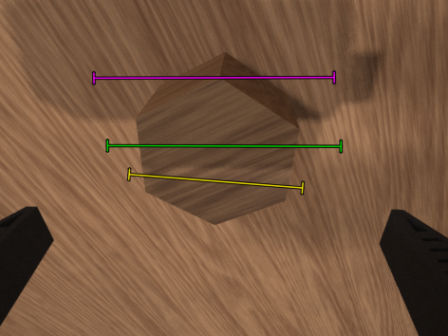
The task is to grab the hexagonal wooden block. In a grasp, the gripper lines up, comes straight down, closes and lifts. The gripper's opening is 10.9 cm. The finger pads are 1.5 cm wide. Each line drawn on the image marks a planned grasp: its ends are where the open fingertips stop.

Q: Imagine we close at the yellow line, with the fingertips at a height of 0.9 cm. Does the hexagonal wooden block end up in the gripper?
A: No.
